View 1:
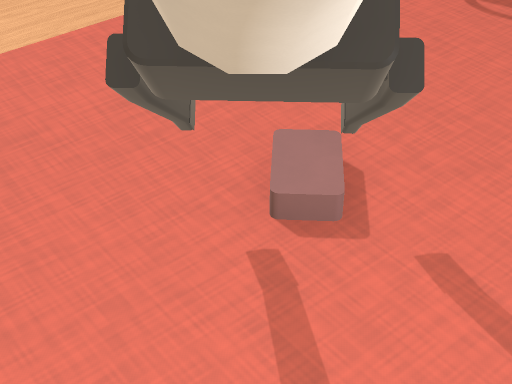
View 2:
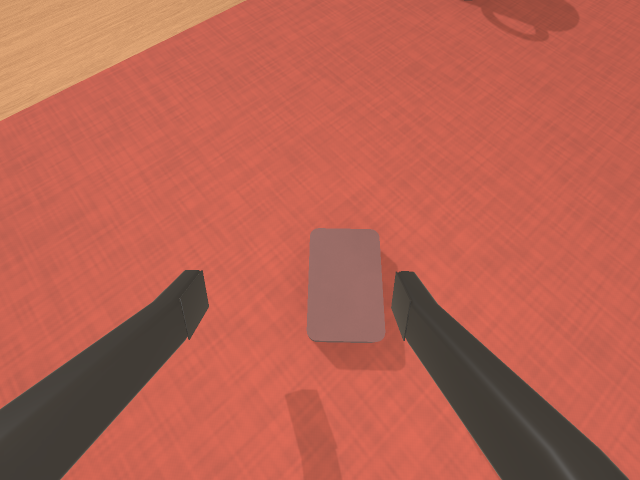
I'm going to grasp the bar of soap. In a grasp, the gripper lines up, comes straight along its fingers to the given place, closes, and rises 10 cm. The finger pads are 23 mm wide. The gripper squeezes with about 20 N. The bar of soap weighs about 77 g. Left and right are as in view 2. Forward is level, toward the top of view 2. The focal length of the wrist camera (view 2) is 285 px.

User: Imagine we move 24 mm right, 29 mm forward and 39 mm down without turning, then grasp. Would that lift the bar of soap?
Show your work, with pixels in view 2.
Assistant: Open fingertips: (267, 258) and (409, 259)
Their height above the table: 33 mm
Way in: clear.
Between the pads: nothing. They close 1 mm to the side of it.
Answer: No

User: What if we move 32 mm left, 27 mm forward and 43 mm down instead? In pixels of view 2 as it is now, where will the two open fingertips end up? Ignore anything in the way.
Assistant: (188, 263) and (329, 264)

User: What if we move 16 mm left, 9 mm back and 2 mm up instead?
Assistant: (170, 305) and (364, 307)
